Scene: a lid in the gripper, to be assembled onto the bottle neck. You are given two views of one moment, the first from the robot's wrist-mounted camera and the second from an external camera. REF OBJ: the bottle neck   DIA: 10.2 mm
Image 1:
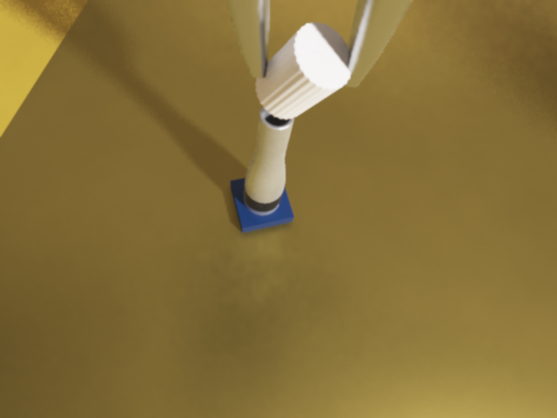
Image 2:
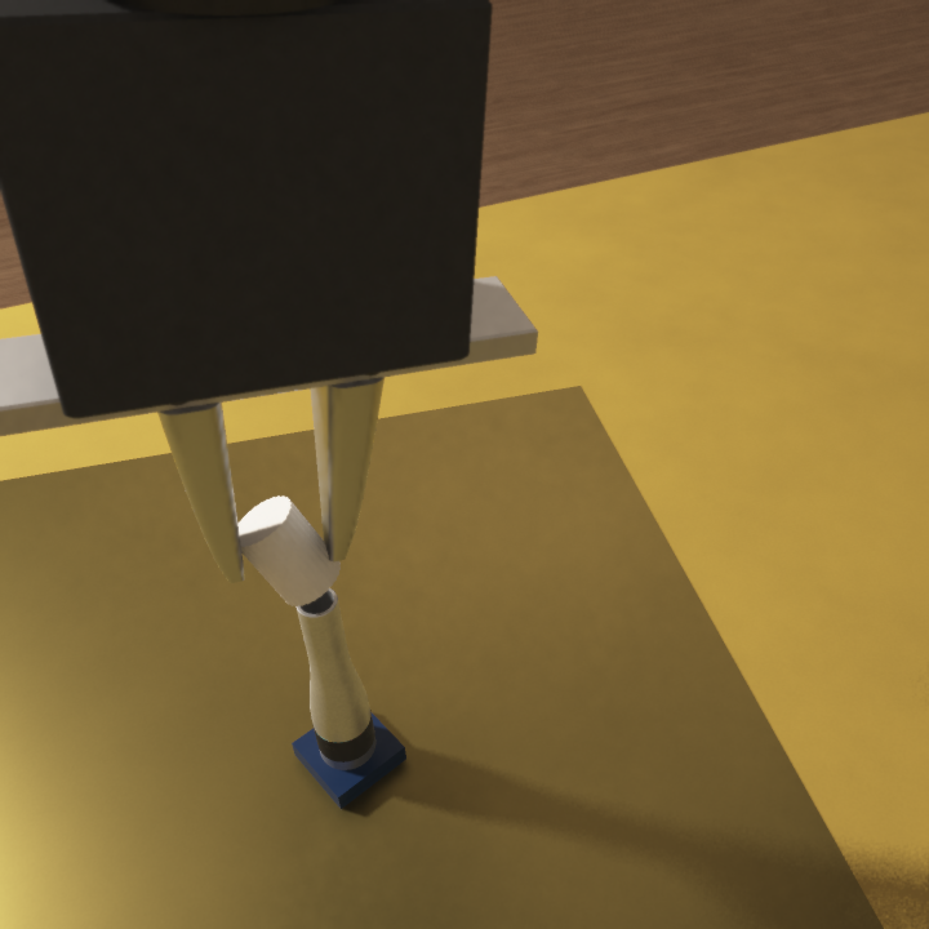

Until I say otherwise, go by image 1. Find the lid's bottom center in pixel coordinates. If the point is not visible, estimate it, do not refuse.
x=281, y=91
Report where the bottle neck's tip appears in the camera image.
x=277, y=114
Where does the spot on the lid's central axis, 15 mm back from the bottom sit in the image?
x=311, y=66
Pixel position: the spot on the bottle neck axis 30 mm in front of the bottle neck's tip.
x=292, y=30
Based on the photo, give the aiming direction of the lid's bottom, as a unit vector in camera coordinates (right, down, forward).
[-0.47, 0.11, 0.88]
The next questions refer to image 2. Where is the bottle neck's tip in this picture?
x=316, y=600
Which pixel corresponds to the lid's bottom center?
x=312, y=580
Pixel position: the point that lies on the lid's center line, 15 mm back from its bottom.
x=275, y=537
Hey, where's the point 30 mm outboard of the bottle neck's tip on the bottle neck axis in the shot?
x=296, y=509
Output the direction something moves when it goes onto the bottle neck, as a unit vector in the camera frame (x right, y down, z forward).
[0.05, 0.77, 0.63]
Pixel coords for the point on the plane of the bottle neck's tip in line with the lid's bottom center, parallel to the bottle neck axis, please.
x=317, y=604
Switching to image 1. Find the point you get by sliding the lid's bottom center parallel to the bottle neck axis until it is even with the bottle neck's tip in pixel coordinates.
x=277, y=110
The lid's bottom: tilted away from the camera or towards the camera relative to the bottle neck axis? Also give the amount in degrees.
11.0 degrees away
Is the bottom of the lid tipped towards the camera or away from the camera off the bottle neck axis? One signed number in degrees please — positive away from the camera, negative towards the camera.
11.0
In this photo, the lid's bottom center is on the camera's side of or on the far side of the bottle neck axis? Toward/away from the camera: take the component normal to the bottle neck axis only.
far side
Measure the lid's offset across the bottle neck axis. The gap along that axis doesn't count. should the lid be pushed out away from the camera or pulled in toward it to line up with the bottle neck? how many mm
pulled in toward the camera, 1.3 mm
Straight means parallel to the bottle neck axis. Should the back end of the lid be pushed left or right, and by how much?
Left, 23.3°
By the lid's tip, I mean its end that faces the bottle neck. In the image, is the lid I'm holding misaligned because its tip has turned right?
No
